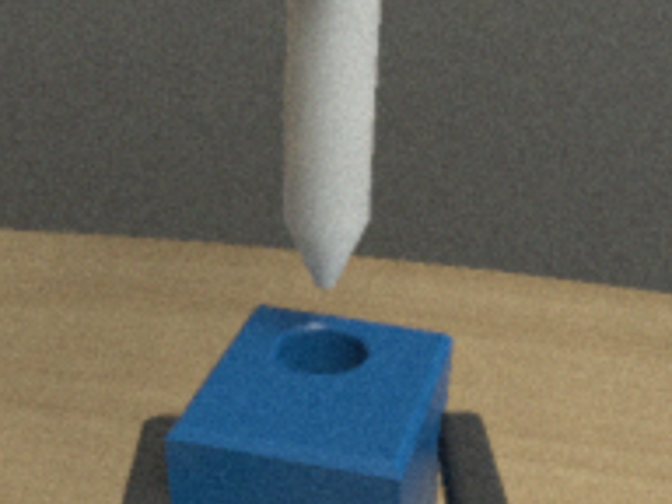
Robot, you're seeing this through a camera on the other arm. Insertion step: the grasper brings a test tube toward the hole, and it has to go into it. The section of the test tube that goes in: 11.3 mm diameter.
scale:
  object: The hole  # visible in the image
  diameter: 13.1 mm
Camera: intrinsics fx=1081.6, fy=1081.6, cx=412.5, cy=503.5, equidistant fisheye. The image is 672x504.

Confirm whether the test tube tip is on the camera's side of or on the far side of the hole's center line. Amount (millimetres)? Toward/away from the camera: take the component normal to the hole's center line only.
camera's side, 0.6 mm

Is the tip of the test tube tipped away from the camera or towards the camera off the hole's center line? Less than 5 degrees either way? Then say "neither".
neither

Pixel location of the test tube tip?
(324, 284)

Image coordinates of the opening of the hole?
(321, 348)

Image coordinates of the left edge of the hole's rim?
(276, 347)

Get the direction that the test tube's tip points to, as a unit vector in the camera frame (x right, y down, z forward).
[-0.06, 0.78, 0.63]

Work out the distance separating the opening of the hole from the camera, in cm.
15.6 cm

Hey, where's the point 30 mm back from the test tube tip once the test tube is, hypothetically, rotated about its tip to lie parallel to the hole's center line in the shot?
(331, 75)

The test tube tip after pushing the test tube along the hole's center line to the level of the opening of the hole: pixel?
(322, 350)
